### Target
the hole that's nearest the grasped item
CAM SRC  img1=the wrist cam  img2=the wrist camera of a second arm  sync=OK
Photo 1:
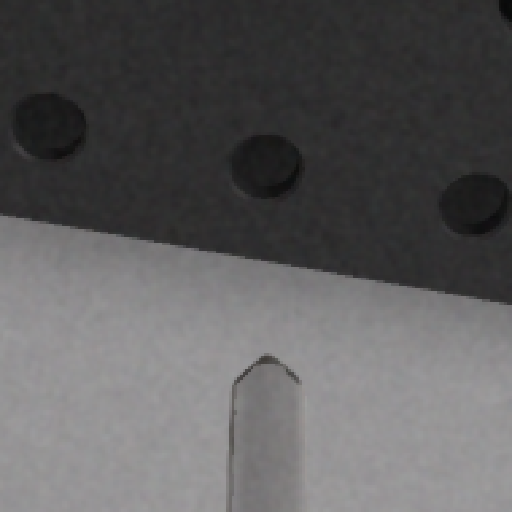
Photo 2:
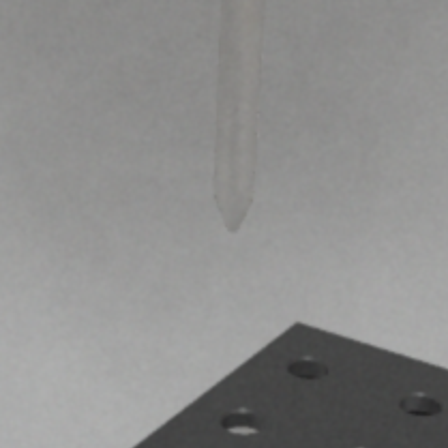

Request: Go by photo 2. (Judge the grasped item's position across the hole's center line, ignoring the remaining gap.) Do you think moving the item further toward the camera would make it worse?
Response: No

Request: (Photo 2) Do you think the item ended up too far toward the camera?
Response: No

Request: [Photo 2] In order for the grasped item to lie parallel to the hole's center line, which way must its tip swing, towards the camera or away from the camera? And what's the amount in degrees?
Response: 0 degrees

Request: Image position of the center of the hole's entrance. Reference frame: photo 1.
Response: [264, 169]

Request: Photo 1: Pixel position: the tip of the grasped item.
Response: [267, 362]

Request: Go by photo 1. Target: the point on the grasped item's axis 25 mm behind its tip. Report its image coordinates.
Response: [267, 483]

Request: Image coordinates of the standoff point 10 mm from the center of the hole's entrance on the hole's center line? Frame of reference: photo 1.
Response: [265, 201]

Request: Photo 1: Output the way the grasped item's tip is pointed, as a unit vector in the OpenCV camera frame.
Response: [-0.01, -0.56, 0.83]

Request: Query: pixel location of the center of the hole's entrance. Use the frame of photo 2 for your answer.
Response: [243, 421]

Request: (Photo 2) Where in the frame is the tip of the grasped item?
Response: [232, 230]

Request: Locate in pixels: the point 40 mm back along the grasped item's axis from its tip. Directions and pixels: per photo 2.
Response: [241, 34]

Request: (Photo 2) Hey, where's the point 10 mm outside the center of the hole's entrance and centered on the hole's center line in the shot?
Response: [244, 381]

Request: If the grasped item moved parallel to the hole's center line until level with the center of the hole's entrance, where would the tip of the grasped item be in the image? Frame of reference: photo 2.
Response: [227, 417]

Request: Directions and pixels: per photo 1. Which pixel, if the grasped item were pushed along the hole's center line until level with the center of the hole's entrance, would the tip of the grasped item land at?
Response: [264, 193]

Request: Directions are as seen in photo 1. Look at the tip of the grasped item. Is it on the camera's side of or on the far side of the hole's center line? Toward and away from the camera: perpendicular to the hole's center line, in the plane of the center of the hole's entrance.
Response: far side

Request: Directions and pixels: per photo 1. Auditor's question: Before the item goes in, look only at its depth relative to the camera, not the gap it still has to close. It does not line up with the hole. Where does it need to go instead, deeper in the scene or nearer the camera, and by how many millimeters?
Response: Nearer the camera, 3.7 mm

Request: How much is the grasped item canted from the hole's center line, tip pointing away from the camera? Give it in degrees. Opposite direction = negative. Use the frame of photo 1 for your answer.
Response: 1

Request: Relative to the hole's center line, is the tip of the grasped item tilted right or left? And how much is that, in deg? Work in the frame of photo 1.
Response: right, 1 degree
